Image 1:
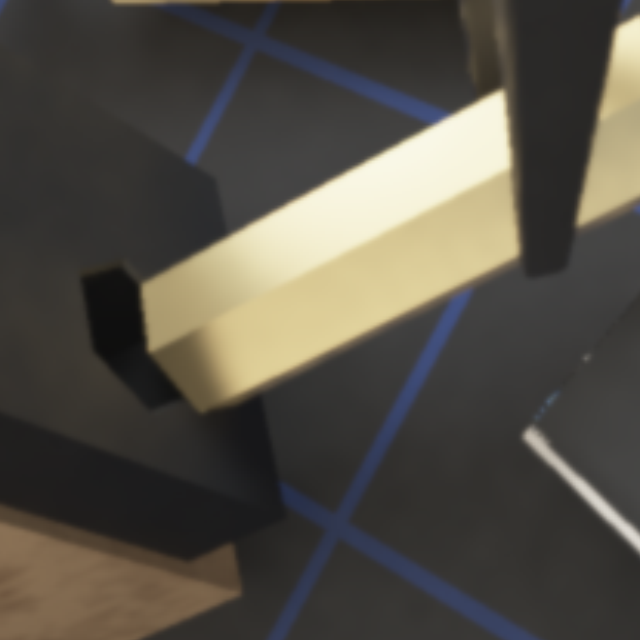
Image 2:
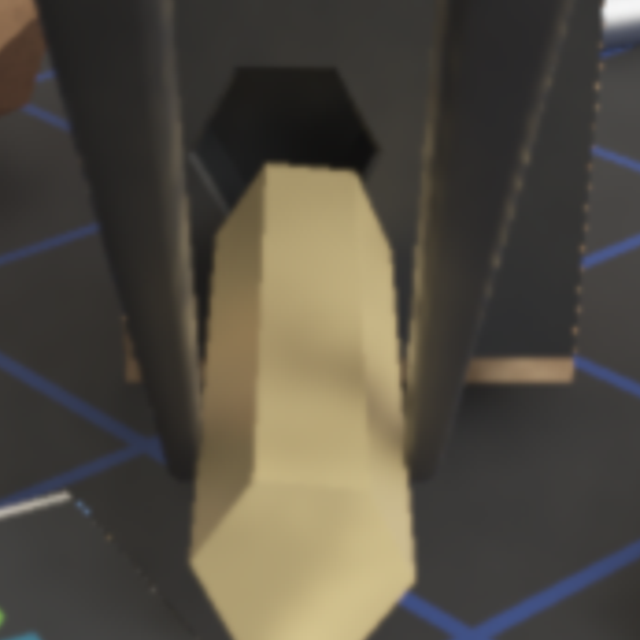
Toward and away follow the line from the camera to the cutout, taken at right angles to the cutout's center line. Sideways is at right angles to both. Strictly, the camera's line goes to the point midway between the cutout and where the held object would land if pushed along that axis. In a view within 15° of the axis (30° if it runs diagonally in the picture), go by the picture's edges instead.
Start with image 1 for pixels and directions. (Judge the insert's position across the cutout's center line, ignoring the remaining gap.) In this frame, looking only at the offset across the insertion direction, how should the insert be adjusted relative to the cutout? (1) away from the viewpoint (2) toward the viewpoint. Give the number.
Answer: 2

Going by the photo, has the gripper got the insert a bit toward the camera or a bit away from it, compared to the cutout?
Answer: A bit away from the camera, 7.9 mm.

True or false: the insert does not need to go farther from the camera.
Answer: True

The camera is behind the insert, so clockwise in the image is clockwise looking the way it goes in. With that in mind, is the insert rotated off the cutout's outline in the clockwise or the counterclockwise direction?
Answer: It's rotated off in the clockwise direction.

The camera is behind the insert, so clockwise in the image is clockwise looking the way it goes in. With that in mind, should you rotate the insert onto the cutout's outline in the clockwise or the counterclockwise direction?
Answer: Rotate it in the counterclockwise direction.

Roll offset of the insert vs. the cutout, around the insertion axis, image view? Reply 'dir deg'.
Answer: cw 5

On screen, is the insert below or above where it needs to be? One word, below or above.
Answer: below

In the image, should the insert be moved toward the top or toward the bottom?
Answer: Top

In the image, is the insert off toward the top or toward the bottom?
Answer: Bottom
